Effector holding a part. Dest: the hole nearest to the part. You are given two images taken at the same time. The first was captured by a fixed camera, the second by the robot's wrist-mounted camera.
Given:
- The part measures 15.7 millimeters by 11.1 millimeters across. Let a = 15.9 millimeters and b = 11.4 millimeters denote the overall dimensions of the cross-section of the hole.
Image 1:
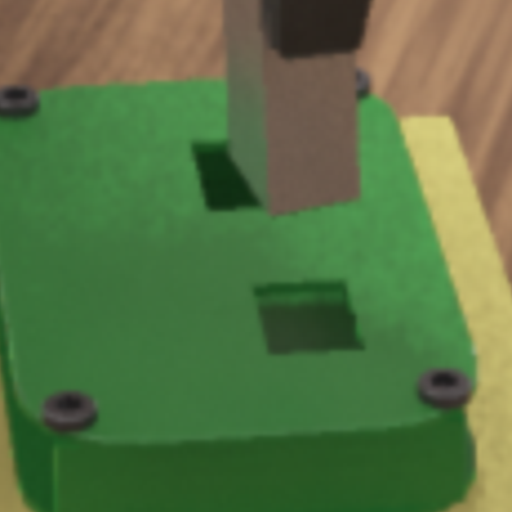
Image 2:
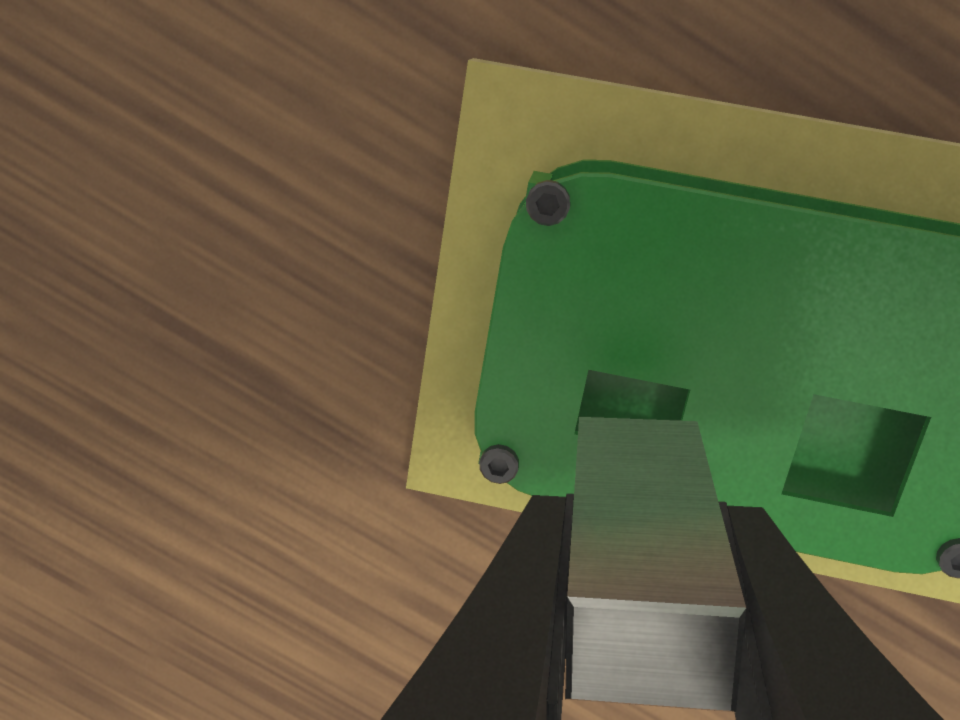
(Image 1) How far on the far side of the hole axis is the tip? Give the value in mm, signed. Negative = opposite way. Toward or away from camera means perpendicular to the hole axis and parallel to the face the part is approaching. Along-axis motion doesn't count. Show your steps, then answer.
Image 1: tip at [294, 179], hole at [307, 316]
Image 2: tip at [635, 455], hole at [631, 412]
Let g be the gap along the axis, d the offset away from image 1's camera, and s the offset to the right in image 1
s ≈ -1.8 mm
In image 1 it looks 15.6 mm out along the axis: 0.86 g + 0.51 d = 15.6
In image 2 it looks 0.3 mm across the axis (right is positive): 0.92 d - 0.4 s = 0.3
Solving: g = 18.4 mm, d = -0.5 mm
Answer: -0.5
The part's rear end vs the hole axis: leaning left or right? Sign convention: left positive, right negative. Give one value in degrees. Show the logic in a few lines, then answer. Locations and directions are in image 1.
Tip at [294, 179]
10 mm back along its center line: [291, 103]
If it were straight, that would be at [295, 103]
The difference has a component of 3.9 px left
At about 8.58 px/mm, that's 3.9 / 8.58 = 0.5 mm
Its rear end leans asin(0.5 / 10) = 3° that way, so its tip points right
Answer: 3
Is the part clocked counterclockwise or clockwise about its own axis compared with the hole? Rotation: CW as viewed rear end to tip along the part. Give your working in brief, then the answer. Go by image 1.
Across its tip, its midline runs from [254, 187] to [334, 172]
Matched to the hole, that would run from [252, 183] to [335, 175]
So it's rolled about 10° counterclockwise
Answer: Counterclockwise
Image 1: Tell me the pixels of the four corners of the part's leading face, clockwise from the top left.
[235, 158], [315, 143], [353, 201], [272, 217]
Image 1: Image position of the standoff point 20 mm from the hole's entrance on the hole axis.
[309, 165]
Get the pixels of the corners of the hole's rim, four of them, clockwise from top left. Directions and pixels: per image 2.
[588, 369], [690, 389], [673, 454], [574, 434]
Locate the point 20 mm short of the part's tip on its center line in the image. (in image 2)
[641, 525]
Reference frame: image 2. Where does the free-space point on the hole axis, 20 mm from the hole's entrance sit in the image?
[634, 472]
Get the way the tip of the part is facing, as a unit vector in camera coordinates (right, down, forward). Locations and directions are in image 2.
[0.13, -0.31, 0.94]
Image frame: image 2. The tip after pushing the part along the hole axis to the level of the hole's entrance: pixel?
[632, 401]
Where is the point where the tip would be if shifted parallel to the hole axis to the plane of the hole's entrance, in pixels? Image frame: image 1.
[292, 318]
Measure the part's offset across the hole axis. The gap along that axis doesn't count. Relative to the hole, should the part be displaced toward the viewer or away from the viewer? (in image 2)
Away from the viewer
